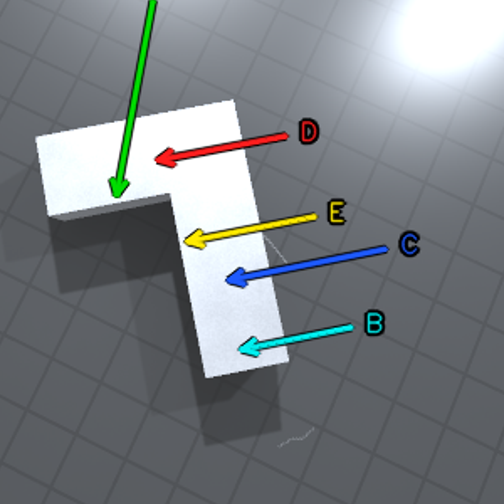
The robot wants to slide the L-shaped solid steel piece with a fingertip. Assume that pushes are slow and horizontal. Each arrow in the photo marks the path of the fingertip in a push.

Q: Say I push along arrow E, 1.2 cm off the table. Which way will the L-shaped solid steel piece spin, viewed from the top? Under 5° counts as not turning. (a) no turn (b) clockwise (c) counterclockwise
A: b
